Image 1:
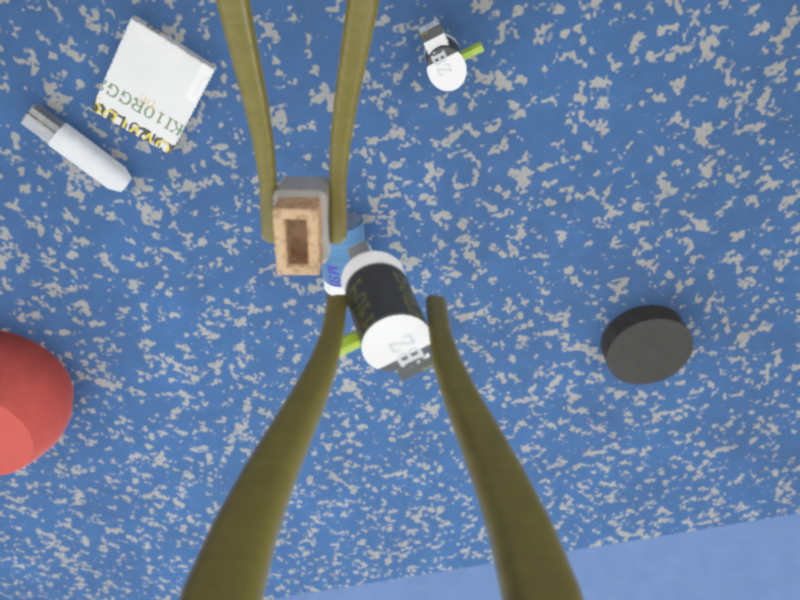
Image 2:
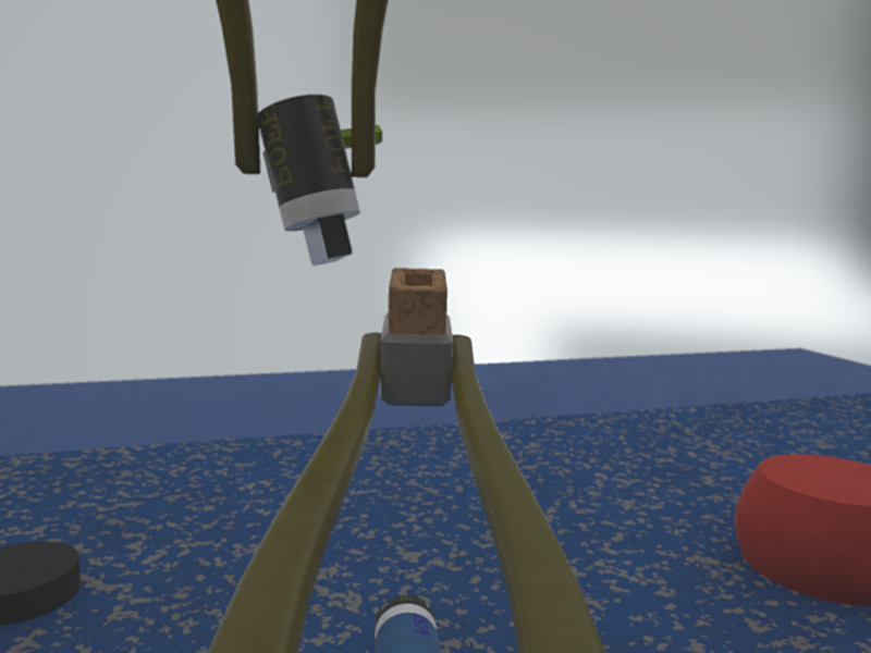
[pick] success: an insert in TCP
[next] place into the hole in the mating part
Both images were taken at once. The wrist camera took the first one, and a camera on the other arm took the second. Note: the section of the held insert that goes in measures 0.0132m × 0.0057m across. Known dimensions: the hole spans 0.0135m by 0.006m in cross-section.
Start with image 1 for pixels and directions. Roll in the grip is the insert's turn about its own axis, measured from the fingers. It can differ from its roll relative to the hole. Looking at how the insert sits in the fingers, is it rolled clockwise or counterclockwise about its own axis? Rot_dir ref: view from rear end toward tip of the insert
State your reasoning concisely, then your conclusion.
Across its tip, its midline runs from (357, 263) to (374, 255)
Square in the fingers, that would run from (356, 261) to (375, 258)
So it's rolled about 23° counterclockwise
Answer: counterclockwise
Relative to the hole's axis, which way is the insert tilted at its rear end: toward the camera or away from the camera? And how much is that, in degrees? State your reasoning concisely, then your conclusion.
Tip at (366, 259)
30 mm back along its center line: (393, 334)
If it were straight, that would be at (361, 312)
The difference has a component of 19.6 px away from the camera
At about 3.65 px/mm, that's 19.6 / 3.65 = 5.4 mm
Its rear end leans asin(5.4 / 30) = 10° that way, so its tip points toward the camera
Answer: away, 10°
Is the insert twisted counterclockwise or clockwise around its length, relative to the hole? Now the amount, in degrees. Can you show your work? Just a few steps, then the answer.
Across its tip, its midline runs from (357, 263) to (374, 255)
Matched to the hole, that would run from (356, 260) to (375, 258)
So it's rolled about 25° counterclockwise
Answer: counterclockwise, 25°
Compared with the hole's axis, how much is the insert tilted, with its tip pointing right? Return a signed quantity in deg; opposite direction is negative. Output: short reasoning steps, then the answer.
Tip at (366, 259)
30 mm back along its center line: (393, 334)
If it were straight, that would be at (361, 312)
The difference has a component of 37.3 px right
At about 4.17 px/mm, that's 37.3 / 4.17 = 8.9 mm
Its rear end leans asin(8.9 / 30) = 17° that way, so its tip points left
Answer: -17
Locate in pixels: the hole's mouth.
(296, 243)
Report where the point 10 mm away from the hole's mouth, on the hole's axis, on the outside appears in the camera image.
(291, 258)
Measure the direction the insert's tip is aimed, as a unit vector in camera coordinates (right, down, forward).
[-0.26, -0.65, 0.71]
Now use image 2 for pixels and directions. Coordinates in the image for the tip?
(332, 260)
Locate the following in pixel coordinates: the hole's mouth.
(418, 277)
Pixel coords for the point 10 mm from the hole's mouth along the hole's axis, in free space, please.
(419, 231)
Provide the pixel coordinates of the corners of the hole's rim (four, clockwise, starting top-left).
(405, 270), (431, 271), (432, 285), (404, 284)
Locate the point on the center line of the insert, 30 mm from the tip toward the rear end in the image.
(299, 125)
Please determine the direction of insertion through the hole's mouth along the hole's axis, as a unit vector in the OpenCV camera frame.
[-0.03, 0.95, 0.30]
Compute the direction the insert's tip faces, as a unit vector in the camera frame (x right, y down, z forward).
[0.23, 0.97, 0.06]
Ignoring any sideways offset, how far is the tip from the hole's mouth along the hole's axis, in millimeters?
2.5 mm
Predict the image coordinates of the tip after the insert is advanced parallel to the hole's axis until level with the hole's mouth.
(332, 271)
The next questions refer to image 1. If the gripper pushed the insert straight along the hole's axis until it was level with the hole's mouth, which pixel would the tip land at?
(366, 255)
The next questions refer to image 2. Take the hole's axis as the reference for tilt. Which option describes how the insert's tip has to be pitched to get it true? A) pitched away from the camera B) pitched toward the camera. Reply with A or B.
A
